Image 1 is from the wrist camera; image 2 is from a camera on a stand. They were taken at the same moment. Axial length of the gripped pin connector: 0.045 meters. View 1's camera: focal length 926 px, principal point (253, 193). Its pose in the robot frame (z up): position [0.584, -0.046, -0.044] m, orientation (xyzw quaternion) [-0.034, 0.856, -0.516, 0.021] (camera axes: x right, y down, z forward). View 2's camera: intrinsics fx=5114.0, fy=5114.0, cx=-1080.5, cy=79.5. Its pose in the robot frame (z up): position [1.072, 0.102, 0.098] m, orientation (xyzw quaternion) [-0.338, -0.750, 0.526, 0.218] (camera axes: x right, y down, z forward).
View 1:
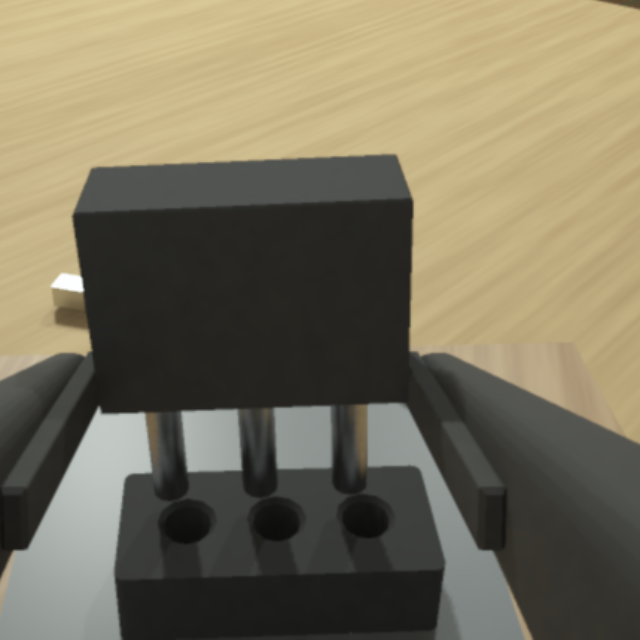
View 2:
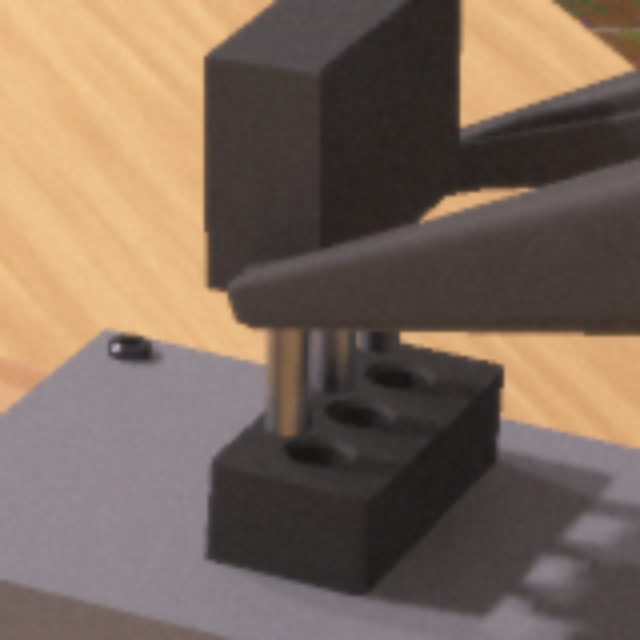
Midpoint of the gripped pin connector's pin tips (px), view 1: (260, 485)
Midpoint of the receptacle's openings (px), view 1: (276, 518)
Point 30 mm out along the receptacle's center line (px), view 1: (279, 337)
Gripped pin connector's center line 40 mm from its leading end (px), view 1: (244, 220)
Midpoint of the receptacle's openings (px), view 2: (360, 413)
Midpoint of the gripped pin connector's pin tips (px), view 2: (334, 385)
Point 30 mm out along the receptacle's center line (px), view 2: (380, 161)
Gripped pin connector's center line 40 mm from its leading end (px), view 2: (335, 47)
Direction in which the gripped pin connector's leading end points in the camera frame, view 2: [0.10, 0.93, 0.36]
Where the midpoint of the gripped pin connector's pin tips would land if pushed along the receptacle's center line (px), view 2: (331, 414)
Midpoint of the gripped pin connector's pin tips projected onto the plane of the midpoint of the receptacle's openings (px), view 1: (260, 505)
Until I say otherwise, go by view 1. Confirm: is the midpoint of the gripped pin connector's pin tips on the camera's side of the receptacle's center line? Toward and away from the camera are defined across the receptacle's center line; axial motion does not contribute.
No
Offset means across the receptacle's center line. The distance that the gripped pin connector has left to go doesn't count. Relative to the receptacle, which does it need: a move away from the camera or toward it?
toward
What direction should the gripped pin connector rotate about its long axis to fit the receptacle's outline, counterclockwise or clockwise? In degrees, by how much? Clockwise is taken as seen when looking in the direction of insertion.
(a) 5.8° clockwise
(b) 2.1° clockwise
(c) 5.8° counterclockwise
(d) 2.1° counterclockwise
d
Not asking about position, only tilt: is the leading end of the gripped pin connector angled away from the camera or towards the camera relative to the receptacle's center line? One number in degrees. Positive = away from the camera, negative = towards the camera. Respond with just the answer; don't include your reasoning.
-2.8
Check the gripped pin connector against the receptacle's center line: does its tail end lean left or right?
Left
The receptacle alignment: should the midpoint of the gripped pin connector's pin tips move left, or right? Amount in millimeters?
Right, 2.2 mm
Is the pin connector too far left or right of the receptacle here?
left
